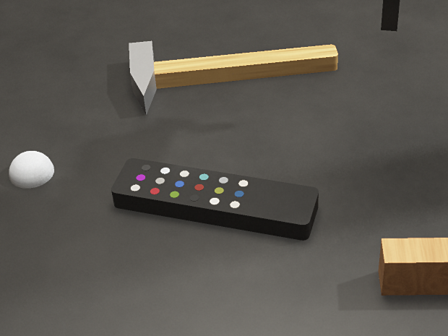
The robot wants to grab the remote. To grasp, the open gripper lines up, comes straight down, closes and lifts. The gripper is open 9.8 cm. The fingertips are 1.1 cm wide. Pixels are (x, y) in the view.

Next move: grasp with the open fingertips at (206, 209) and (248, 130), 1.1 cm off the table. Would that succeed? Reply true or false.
false
